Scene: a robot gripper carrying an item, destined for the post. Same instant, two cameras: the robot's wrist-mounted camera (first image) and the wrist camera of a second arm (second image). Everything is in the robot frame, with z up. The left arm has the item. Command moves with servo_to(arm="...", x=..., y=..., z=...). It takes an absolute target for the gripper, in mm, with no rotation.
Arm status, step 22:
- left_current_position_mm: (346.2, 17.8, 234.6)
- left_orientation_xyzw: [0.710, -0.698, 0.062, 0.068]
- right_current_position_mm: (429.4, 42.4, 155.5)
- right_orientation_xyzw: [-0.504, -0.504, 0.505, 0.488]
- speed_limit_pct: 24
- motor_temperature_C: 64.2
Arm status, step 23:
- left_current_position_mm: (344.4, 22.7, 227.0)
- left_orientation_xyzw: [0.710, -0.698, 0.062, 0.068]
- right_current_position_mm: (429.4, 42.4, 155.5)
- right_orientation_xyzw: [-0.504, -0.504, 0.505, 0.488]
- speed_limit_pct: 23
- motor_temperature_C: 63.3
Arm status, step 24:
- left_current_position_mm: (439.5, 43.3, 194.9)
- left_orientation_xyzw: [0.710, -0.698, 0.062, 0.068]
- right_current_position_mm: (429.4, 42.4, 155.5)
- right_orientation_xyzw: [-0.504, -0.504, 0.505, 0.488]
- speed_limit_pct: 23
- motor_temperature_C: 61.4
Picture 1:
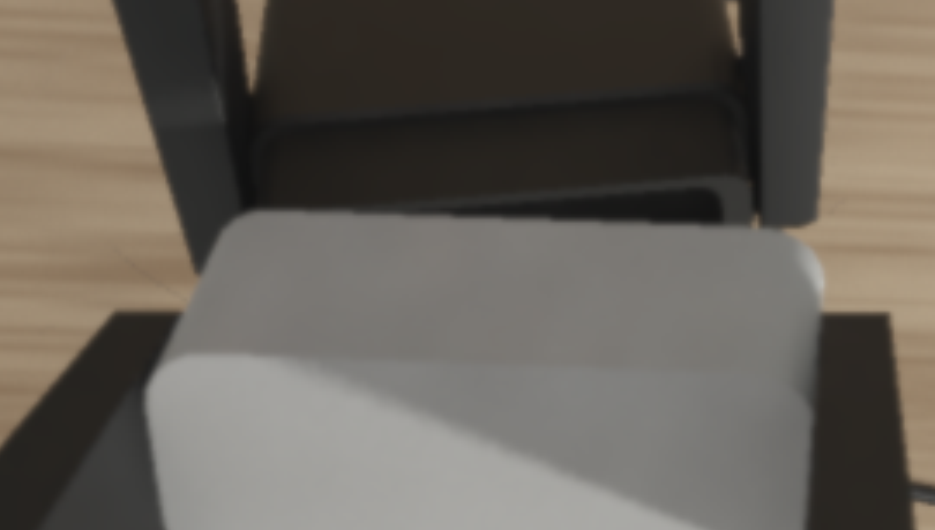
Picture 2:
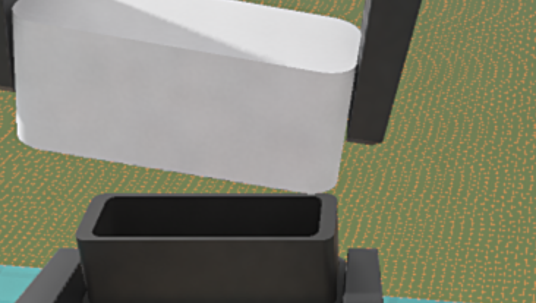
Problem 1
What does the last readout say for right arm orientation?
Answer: [-0.504, -0.504, 0.505, 0.488]

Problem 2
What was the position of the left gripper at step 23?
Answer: (344.4, 22.7, 227.0)
